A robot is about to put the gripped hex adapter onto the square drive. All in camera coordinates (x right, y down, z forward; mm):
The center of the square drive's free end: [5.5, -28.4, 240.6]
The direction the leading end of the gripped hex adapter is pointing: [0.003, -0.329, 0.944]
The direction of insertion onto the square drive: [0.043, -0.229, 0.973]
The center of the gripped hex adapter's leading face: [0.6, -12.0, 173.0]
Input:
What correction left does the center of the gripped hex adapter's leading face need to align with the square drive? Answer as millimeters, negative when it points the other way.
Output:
-2
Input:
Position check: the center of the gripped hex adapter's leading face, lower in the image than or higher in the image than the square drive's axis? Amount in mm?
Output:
0 mm
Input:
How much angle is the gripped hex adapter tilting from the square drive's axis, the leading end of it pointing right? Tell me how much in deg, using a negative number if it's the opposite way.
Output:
-2
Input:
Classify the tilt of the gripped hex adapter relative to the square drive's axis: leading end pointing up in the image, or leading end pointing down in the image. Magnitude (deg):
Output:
Up, 6°
